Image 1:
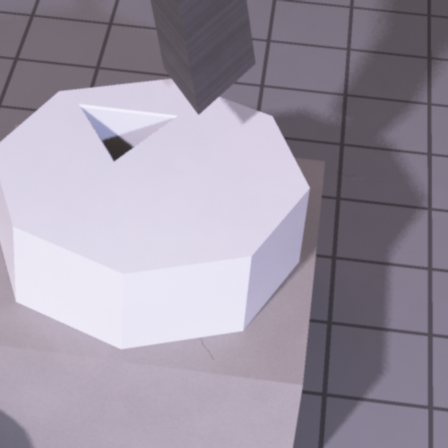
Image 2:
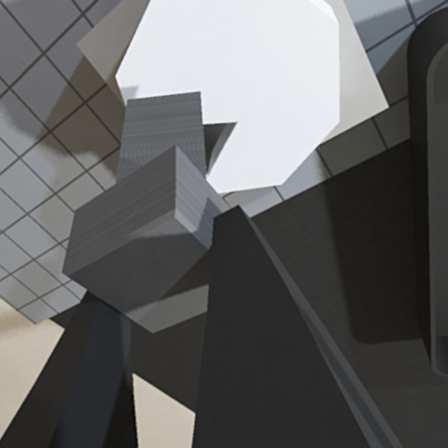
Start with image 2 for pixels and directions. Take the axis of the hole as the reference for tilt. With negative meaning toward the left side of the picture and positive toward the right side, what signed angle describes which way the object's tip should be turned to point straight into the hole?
+11°
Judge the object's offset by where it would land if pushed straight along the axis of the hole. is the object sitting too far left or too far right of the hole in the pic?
too far left
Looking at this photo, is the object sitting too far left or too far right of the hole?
It's sitting too far left.
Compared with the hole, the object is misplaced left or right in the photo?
Left
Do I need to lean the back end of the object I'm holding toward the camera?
Yes.
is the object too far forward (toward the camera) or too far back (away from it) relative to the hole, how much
too far forward, 14.2 mm
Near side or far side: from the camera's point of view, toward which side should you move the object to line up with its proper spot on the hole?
Far side
